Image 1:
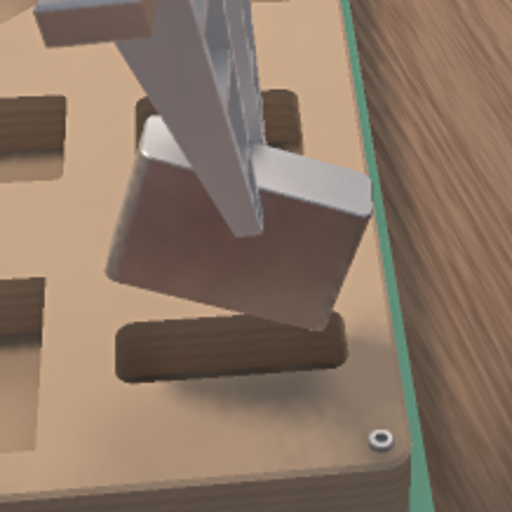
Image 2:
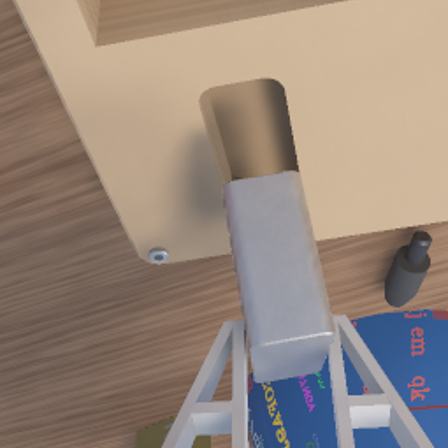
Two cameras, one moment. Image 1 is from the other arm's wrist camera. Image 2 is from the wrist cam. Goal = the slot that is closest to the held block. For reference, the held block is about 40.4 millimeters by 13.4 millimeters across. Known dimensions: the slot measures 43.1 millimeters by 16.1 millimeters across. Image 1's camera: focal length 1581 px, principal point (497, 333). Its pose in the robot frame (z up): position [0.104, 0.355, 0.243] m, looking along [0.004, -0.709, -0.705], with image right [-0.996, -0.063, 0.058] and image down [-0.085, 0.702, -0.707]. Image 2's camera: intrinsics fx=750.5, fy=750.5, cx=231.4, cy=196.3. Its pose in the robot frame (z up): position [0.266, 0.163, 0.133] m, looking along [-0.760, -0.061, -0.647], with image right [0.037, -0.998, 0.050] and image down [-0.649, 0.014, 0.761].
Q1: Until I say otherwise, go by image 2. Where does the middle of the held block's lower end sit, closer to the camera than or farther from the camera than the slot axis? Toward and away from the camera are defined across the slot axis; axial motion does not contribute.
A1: closer

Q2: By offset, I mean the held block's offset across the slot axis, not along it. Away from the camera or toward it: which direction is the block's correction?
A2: Away from the camera.

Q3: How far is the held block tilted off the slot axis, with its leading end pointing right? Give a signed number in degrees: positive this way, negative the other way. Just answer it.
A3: -5

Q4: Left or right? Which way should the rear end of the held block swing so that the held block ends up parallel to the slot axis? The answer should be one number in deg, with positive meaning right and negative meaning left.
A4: -5

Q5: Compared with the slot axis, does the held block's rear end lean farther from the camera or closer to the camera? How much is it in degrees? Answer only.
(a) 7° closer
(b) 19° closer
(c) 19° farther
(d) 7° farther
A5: c

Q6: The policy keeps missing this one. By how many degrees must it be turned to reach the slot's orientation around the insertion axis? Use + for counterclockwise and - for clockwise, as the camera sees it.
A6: 6°

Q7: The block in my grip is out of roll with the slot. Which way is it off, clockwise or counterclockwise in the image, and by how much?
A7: Clockwise, by 6°.

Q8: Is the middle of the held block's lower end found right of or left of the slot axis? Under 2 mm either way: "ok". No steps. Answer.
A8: ok

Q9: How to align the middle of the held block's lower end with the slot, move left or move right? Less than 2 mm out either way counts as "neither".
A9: neither

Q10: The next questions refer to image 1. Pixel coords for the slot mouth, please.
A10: (231, 345)

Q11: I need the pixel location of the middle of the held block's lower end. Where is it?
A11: (218, 285)

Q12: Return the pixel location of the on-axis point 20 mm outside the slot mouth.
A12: (225, 266)

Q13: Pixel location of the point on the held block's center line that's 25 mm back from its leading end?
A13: (257, 175)

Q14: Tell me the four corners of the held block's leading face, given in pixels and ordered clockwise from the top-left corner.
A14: (111, 234), (325, 289), (325, 335), (102, 280)

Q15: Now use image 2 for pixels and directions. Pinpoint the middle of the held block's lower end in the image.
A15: (261, 217)

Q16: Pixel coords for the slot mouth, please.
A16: (257, 161)

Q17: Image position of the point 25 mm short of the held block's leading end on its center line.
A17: (287, 348)

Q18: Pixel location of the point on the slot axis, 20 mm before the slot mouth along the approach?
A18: (264, 240)

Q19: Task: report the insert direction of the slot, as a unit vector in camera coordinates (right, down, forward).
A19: [-0.05, -0.76, 0.65]

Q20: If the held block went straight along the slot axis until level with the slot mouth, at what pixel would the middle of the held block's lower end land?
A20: (255, 156)

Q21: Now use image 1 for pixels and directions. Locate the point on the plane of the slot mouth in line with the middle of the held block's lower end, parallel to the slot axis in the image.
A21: (224, 345)

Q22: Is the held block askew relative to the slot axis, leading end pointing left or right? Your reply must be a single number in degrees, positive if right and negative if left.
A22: -19

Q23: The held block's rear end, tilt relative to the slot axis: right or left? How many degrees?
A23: right, 19°
